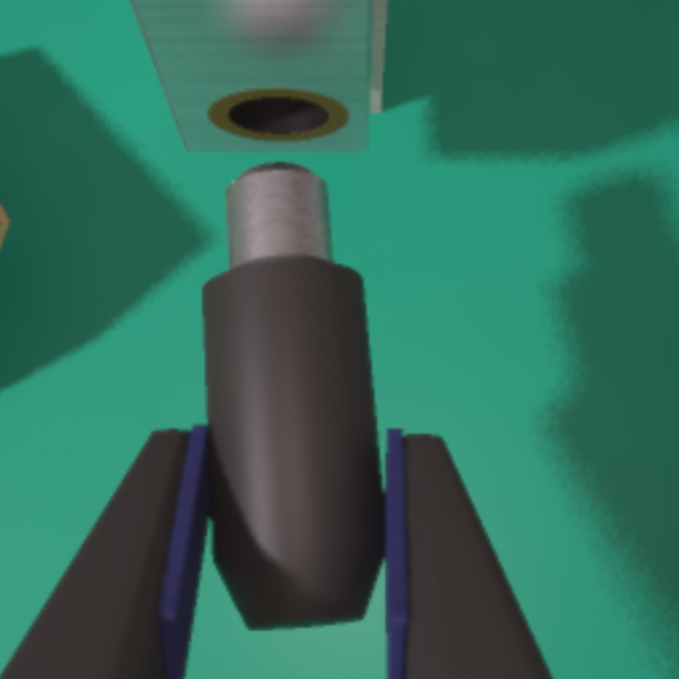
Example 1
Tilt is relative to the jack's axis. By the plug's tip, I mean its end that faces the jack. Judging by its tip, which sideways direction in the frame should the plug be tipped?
Right
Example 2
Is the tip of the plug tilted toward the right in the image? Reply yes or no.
no
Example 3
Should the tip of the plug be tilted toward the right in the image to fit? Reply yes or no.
yes
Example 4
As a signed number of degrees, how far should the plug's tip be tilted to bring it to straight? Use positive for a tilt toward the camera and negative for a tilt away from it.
+5°
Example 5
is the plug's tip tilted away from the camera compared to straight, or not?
yes
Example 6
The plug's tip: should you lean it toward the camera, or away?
toward
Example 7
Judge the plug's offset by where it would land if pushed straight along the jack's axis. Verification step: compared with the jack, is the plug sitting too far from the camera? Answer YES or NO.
NO
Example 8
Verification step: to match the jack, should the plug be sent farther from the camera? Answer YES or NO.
YES
